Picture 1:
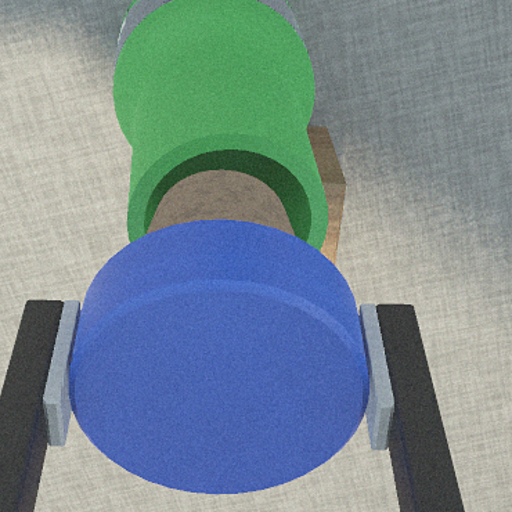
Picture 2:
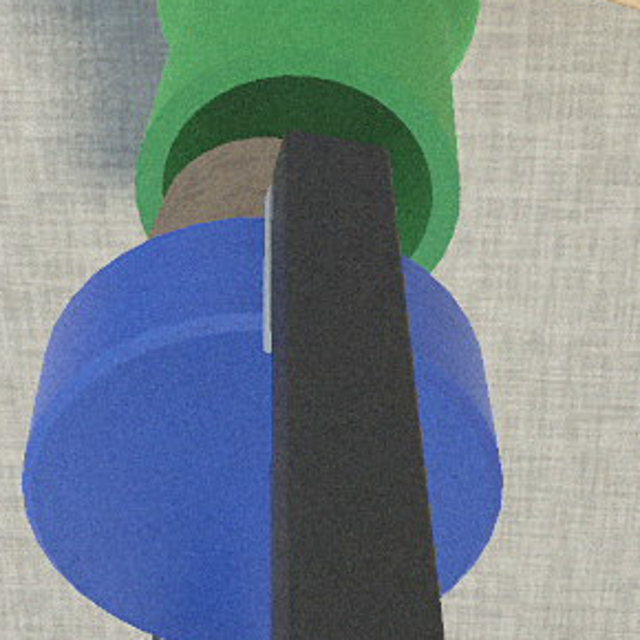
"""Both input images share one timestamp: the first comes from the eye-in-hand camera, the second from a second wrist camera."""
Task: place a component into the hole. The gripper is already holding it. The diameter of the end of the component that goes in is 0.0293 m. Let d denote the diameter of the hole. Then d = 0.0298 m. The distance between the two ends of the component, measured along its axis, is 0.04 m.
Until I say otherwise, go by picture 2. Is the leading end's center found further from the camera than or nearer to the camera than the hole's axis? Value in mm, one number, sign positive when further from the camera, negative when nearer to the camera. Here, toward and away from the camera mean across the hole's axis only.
1.2

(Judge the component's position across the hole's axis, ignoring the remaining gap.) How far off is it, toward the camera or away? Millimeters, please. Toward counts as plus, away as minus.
-1.2 mm

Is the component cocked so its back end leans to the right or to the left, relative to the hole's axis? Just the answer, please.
right

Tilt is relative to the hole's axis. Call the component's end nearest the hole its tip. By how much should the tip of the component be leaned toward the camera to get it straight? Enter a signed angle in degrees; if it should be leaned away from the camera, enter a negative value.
-4°

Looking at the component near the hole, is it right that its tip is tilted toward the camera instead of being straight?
Yes

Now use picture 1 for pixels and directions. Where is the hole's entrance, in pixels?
(228, 223)

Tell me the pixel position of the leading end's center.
(220, 224)

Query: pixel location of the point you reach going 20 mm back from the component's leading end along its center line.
(219, 303)

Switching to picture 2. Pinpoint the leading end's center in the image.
(265, 225)

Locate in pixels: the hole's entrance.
(296, 196)

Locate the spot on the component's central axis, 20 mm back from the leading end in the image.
(263, 350)

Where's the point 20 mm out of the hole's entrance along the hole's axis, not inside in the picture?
(285, 302)

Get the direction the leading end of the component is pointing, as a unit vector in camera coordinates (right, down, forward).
[0.00, -0.53, 0.85]

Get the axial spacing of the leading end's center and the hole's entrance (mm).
4.8 mm

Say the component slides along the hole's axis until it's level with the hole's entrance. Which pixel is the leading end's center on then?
(268, 201)

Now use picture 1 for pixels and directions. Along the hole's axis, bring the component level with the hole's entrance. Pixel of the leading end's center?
(219, 210)
